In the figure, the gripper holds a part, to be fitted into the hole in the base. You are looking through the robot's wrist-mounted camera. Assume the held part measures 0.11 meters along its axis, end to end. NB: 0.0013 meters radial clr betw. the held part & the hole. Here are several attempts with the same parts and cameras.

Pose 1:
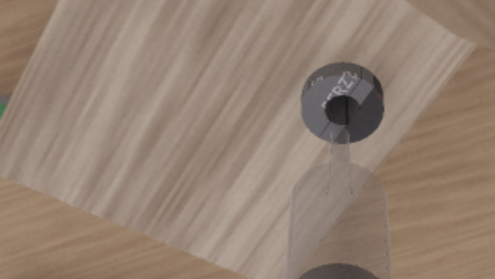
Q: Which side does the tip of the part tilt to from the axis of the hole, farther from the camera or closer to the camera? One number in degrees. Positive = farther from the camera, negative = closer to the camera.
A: 4
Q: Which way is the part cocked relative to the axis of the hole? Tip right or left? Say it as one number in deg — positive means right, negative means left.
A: 0
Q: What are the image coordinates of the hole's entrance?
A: (342, 110)
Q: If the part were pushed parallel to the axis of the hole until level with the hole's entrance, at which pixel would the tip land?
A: (339, 129)

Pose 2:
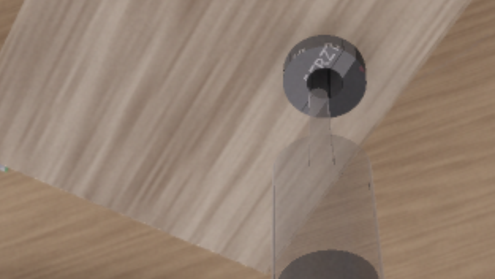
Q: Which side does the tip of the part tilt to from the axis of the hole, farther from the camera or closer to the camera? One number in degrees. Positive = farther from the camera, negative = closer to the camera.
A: -4
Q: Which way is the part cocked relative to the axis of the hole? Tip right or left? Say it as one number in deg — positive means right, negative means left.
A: -2
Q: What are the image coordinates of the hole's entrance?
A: (324, 83)
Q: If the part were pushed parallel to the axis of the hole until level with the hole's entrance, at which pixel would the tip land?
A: (318, 84)

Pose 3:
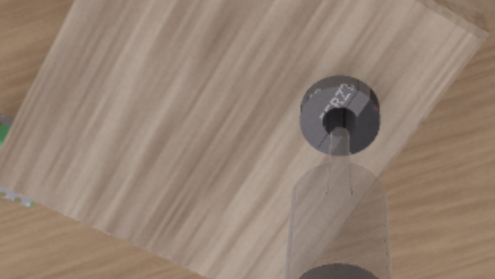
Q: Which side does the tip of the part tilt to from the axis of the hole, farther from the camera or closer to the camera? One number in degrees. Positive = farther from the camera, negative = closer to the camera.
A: 0
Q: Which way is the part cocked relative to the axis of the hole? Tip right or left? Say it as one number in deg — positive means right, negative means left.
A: 0
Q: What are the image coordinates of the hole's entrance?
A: (340, 122)
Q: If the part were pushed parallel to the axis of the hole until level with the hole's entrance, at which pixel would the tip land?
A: (340, 122)

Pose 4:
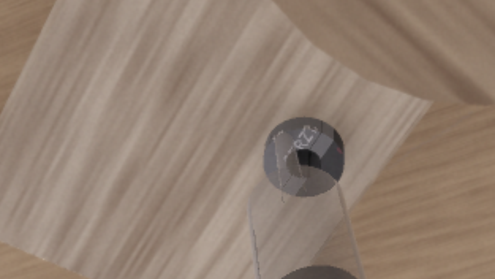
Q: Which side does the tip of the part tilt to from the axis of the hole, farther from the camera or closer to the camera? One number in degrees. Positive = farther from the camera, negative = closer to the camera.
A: 1
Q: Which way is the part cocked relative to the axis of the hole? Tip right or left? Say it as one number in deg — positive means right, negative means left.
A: -9
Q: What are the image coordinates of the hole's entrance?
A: (303, 163)
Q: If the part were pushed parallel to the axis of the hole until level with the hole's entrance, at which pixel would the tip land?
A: (284, 136)

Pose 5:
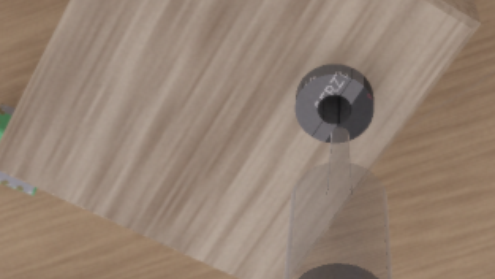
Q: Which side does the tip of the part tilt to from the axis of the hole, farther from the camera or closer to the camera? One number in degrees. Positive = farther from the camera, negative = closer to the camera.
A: 0
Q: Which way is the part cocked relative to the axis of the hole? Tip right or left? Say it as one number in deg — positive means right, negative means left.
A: 0
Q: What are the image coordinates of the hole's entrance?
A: (334, 109)
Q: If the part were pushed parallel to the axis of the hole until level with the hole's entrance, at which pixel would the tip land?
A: (340, 109)

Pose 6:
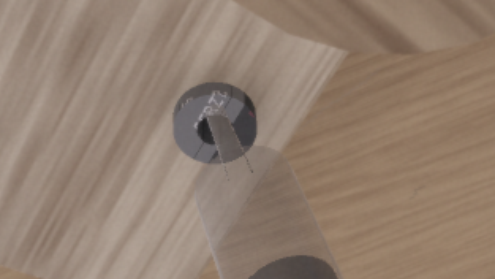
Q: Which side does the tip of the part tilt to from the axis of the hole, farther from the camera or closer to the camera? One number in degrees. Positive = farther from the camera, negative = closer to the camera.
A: -3
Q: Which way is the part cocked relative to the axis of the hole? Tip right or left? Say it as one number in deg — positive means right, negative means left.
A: -12
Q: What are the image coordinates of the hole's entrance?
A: (215, 130)
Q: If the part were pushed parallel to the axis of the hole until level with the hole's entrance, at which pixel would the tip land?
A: (214, 97)
